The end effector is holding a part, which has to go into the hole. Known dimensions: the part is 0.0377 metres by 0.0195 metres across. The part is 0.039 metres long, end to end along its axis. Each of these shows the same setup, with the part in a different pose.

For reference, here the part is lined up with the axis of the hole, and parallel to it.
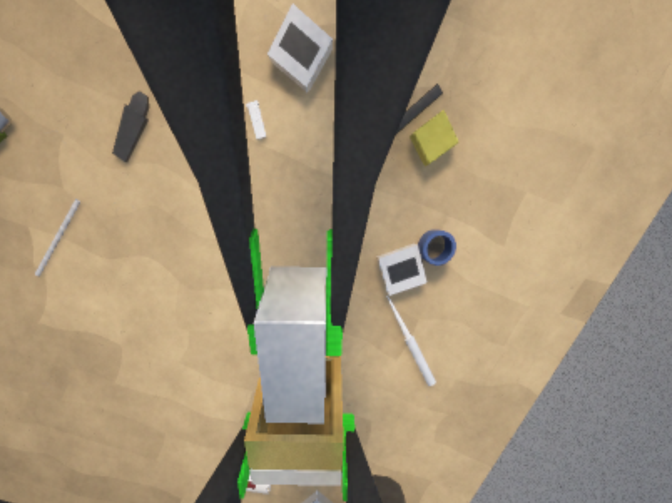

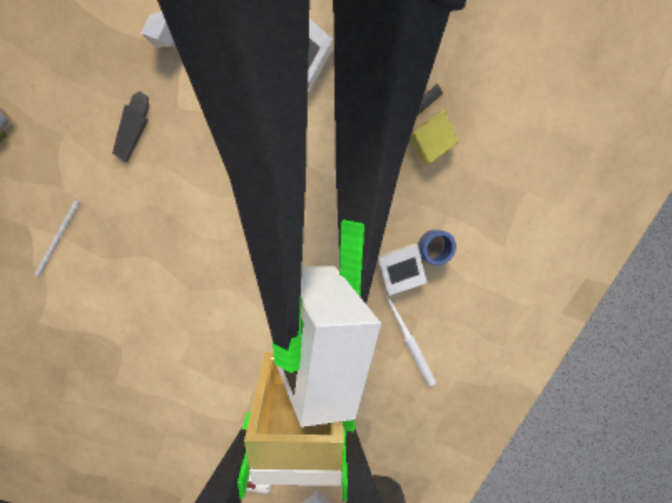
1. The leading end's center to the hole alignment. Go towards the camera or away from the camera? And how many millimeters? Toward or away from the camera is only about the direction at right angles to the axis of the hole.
away, 1 mm
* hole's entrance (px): x=298, y=391
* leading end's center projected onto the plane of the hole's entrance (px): x=311, y=392
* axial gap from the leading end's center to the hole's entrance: 2 mm

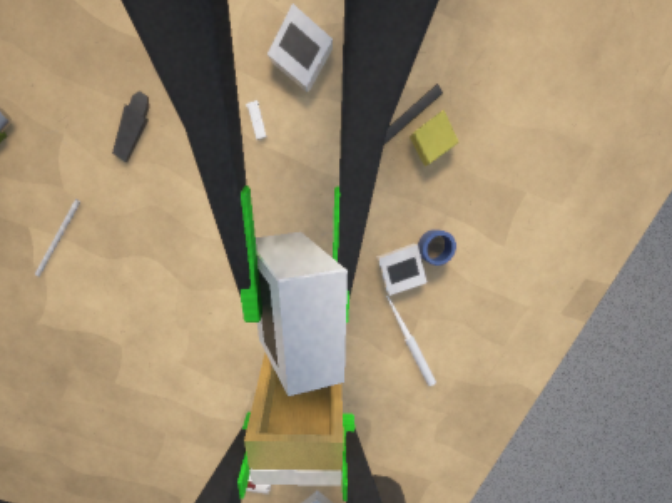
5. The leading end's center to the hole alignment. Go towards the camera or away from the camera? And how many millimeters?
towards, 3 mm
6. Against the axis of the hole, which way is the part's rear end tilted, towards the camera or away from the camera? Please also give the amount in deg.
away, 1.8°
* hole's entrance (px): x=298, y=391
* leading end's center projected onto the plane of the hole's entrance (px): x=299, y=385
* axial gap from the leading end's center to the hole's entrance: 12 mm

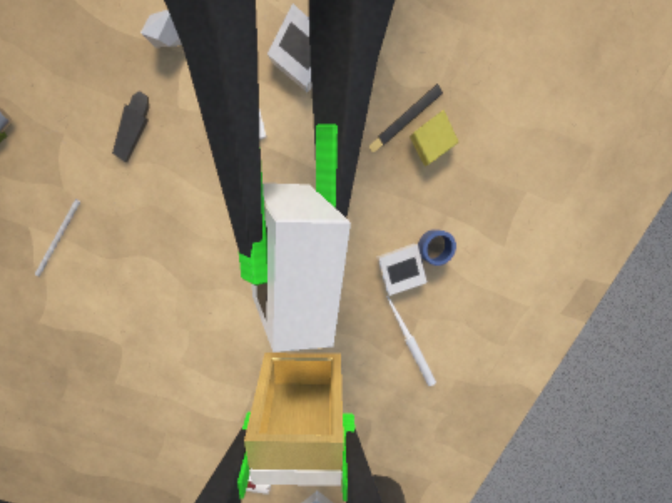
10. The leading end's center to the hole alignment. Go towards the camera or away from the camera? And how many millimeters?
towards, 8 mm
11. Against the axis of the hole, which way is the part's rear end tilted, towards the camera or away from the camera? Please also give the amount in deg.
away, 0.1°
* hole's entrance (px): x=298, y=391
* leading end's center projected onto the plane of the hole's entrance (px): x=292, y=378
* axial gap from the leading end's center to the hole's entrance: 26 mm

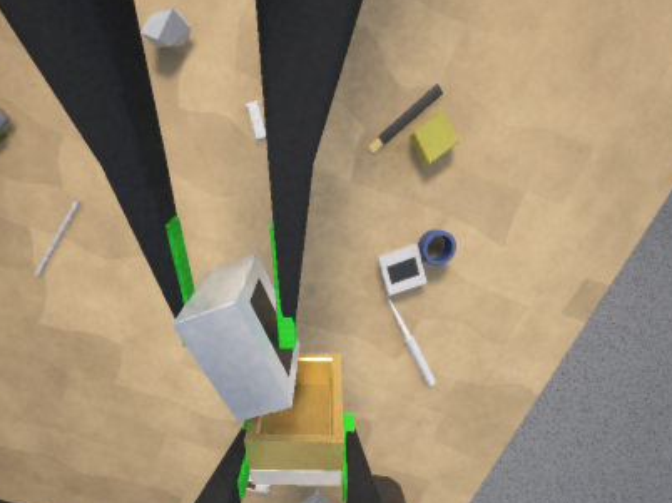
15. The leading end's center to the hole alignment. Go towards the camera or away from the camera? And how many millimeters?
0 mm
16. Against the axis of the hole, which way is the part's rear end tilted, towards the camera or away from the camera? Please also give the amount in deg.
away, 4.6°
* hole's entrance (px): x=298, y=391
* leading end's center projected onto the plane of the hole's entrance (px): x=273, y=393
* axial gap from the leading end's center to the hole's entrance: 6 mm

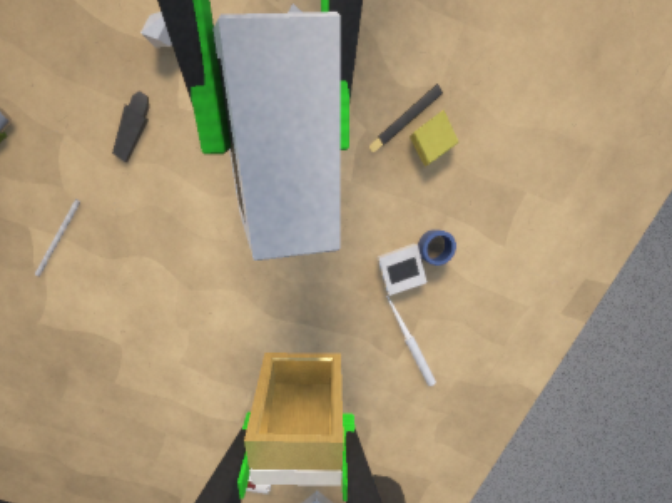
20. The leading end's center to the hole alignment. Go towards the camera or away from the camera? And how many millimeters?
away, 8 mm
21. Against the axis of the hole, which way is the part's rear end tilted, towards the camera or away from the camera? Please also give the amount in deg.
towards, 0.3°
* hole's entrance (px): x=298, y=391
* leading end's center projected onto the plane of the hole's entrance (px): x=293, y=405
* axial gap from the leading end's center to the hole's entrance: 61 mm

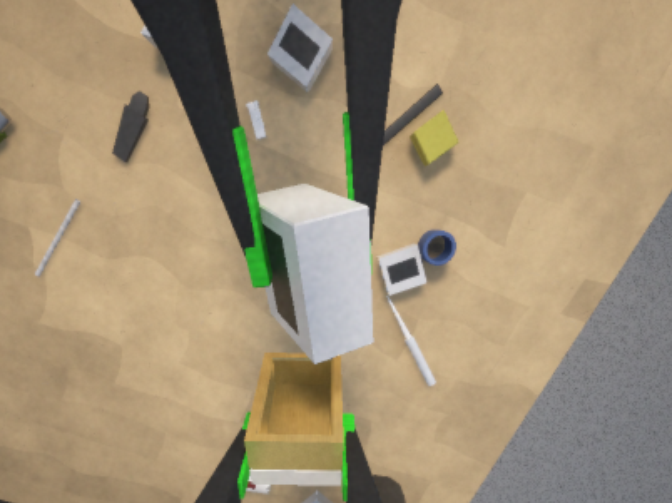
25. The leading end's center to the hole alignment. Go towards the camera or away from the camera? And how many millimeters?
away, 1 mm
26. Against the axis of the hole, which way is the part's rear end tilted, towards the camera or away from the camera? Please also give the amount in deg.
away, 1.2°
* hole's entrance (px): x=298, y=391
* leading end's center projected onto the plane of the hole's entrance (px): x=317, y=392
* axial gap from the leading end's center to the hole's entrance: 28 mm

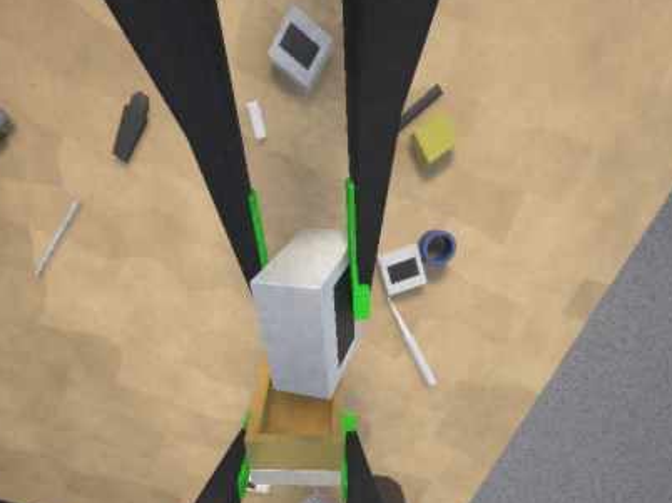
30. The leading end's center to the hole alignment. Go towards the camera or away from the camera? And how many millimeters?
towards, 1 mm
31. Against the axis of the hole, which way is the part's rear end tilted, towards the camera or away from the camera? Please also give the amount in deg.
towards, 2.2°
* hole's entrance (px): x=298, y=391
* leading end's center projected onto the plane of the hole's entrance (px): x=321, y=390
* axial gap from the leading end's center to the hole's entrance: 14 mm
